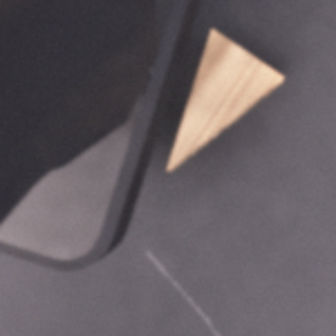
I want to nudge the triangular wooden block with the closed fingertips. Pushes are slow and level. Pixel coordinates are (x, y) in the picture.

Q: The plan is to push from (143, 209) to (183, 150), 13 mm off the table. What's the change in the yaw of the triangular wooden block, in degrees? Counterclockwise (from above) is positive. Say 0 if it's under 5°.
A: 0
